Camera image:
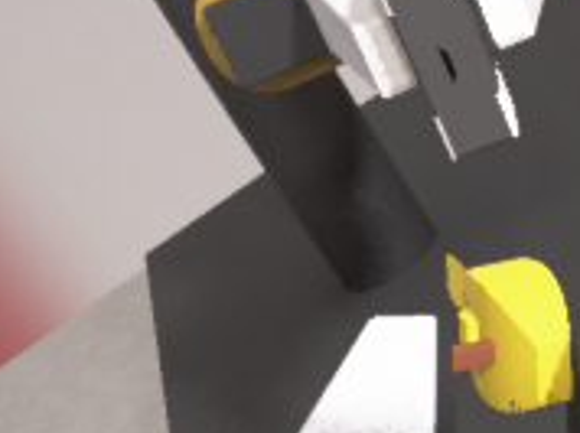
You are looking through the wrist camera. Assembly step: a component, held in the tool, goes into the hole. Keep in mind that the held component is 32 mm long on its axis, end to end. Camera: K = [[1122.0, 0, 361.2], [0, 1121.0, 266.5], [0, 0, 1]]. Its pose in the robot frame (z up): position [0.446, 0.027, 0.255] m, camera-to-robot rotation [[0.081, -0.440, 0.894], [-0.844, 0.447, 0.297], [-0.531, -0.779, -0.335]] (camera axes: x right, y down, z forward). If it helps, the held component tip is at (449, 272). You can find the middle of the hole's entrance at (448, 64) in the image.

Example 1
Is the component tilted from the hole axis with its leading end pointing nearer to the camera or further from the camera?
Further
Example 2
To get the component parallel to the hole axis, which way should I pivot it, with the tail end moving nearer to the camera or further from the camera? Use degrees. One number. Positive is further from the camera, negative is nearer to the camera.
7.8
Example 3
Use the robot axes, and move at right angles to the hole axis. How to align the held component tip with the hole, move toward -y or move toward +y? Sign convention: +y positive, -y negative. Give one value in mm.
-3.7
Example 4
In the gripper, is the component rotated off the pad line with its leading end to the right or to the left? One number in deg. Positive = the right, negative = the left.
-20.0
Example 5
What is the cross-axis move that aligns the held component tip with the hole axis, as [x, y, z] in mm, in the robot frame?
[-0.3, -3.7, 4.5]
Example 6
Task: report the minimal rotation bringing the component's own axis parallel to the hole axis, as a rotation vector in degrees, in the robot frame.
[1, 2, -21]
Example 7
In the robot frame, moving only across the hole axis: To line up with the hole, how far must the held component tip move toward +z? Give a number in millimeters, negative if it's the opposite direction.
4.5
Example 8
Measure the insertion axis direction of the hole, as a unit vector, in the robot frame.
[1.00, 0.00, 0.06]
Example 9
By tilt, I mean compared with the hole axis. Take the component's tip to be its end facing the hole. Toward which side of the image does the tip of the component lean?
Left
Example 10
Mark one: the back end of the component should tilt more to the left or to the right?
left
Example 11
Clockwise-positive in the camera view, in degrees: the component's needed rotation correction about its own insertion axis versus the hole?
-19.6°
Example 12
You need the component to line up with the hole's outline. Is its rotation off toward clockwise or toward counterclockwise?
It's off toward clockwise.
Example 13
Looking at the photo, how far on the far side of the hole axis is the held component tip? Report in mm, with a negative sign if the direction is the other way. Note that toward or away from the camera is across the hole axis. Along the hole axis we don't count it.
5.7
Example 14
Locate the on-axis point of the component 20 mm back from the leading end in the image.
(510, 330)
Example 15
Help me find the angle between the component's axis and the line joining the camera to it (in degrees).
28.4
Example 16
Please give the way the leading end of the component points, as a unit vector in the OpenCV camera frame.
[-0.27, -0.33, 0.91]
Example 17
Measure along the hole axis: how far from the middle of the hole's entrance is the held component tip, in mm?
65.5 mm
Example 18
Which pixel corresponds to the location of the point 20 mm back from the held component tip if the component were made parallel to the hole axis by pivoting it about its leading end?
(453, 358)
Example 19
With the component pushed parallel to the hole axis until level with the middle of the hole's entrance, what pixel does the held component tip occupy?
(443, 95)
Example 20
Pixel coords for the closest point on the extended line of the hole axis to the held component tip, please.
(457, 232)
